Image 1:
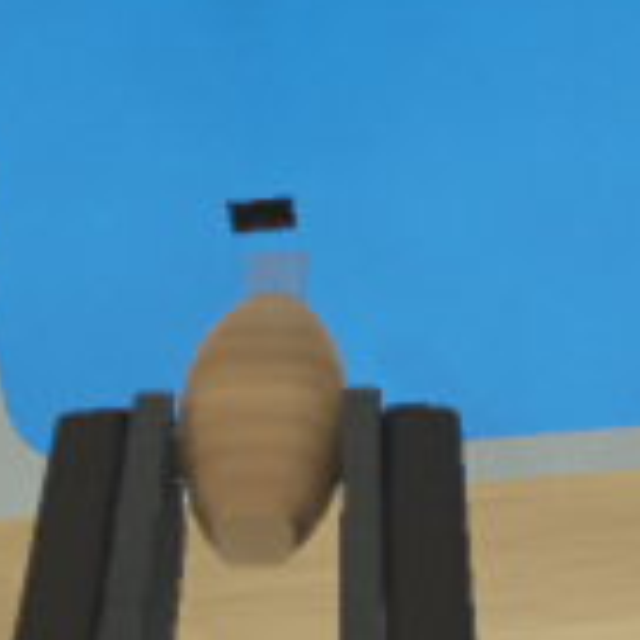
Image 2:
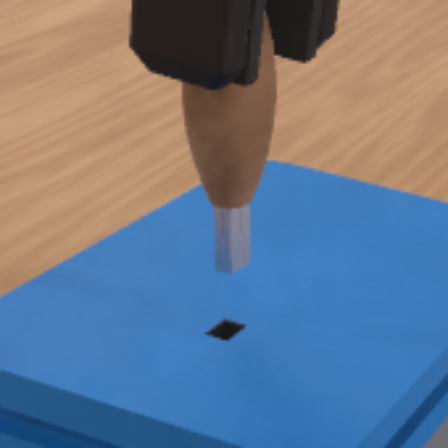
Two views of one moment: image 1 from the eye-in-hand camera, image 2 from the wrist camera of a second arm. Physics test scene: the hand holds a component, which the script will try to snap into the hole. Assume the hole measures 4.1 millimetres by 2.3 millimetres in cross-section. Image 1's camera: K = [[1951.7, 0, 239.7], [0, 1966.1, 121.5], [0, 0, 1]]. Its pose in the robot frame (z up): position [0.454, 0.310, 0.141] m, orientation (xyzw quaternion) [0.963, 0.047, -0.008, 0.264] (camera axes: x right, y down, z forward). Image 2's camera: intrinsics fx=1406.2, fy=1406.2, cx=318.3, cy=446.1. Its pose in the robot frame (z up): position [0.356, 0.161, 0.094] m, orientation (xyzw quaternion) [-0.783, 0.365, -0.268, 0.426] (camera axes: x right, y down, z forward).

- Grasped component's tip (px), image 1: (277, 264)
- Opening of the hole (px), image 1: (261, 216)
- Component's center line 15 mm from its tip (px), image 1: (266, 394)
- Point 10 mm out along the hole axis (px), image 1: (256, 306)
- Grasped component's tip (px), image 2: (233, 267)
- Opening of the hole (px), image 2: (225, 329)
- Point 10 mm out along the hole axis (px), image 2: (233, 236)
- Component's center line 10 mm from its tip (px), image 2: (231, 167)
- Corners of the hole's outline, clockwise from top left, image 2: (205, 333), (224, 319), (245, 325), (227, 340)
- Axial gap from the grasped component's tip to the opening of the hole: 6.3 mm
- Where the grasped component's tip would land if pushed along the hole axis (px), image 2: (228, 324)
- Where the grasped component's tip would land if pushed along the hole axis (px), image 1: (279, 209)
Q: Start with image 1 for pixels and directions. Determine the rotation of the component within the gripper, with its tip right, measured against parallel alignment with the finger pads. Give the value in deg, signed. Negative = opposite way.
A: 0
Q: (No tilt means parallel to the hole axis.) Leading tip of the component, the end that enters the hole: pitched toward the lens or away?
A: Away
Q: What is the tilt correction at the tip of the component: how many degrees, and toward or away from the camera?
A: 6° toward the camera
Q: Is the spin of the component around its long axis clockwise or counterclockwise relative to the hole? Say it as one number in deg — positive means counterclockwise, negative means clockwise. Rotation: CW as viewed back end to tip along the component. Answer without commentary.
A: -4
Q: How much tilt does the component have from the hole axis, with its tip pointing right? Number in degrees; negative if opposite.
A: +1
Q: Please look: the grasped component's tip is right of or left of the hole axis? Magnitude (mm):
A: 1.1 mm right
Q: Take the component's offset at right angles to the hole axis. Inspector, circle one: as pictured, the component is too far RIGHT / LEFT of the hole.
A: Right
